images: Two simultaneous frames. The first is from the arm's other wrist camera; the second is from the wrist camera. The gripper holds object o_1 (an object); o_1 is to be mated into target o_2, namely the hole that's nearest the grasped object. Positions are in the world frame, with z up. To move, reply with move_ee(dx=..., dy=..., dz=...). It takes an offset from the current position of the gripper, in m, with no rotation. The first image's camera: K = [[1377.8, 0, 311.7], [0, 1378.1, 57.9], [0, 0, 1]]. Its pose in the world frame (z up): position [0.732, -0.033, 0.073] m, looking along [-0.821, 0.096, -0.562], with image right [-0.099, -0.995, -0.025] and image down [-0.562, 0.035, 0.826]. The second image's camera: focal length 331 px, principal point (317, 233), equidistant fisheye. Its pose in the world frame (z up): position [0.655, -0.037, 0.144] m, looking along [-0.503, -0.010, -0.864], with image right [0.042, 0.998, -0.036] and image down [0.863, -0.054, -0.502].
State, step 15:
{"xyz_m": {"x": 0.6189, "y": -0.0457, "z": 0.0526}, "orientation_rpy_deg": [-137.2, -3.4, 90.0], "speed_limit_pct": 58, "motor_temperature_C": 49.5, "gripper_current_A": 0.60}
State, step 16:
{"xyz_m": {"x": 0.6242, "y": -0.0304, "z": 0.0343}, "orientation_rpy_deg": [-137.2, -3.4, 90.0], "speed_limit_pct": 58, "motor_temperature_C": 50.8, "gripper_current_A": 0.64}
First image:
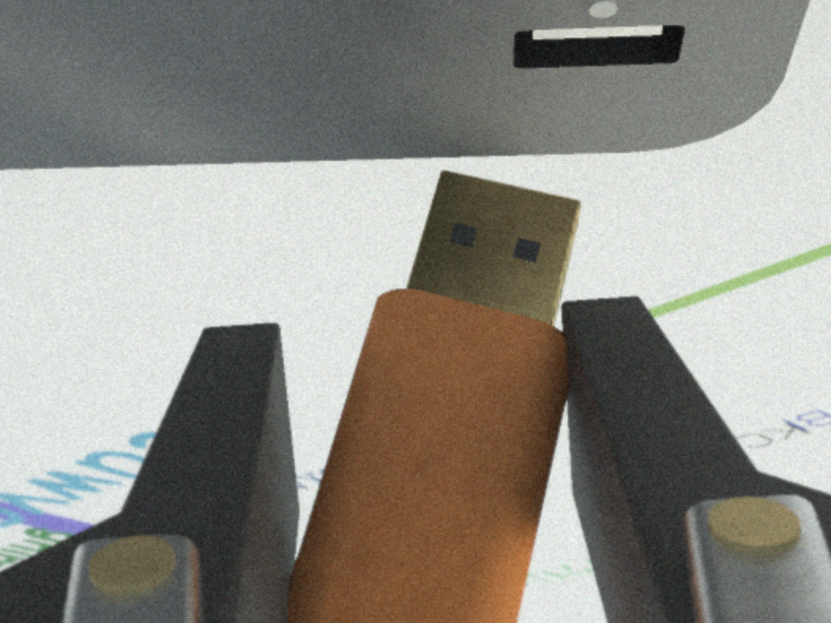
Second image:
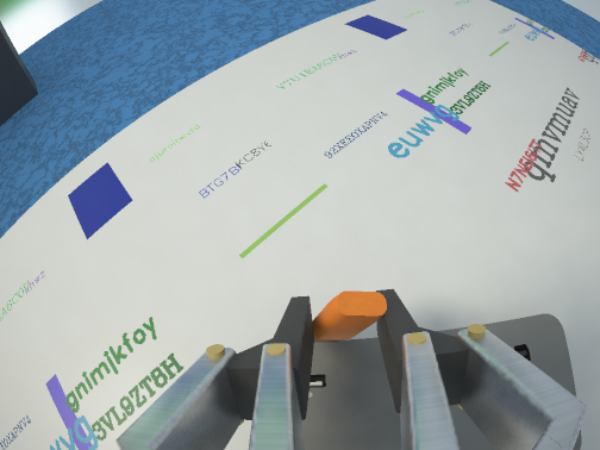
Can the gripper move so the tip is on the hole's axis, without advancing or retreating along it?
move_ee(dx=0.0171, dy=-0.0064, dz=0.0000)

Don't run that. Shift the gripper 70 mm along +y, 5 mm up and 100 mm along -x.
move_ee(dx=-0.1000, dy=0.0700, dz=0.0050)
